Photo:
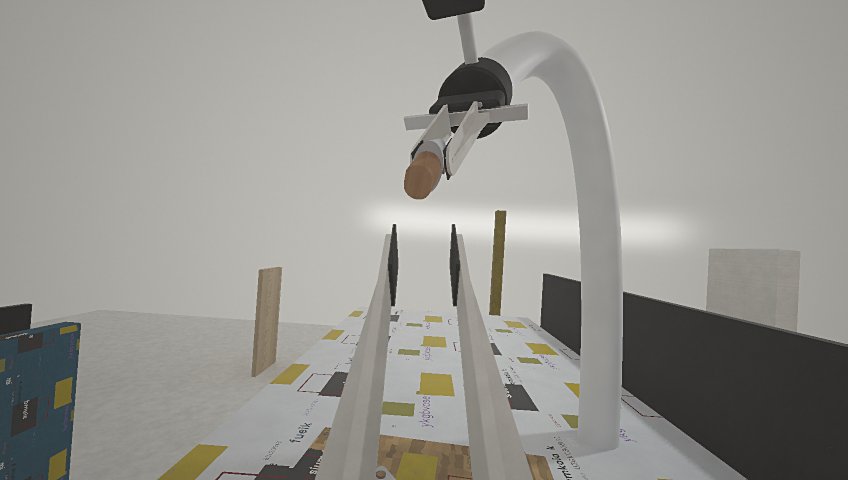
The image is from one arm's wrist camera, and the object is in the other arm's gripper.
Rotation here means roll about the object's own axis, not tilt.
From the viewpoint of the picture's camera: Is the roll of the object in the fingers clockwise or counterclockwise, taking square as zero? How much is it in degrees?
clockwise, 21.0 degrees
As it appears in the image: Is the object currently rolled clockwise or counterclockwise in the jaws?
clockwise
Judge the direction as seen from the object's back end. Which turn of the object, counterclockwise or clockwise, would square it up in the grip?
clockwise
